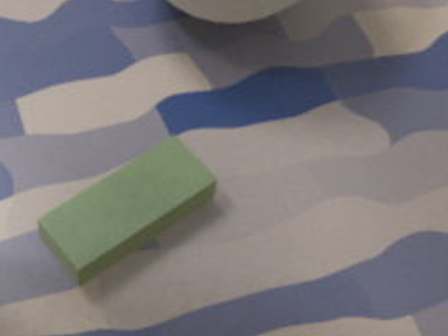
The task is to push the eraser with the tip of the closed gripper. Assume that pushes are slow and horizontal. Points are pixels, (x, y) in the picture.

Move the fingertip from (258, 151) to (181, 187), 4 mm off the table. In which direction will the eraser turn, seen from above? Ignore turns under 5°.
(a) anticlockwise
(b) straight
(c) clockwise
b
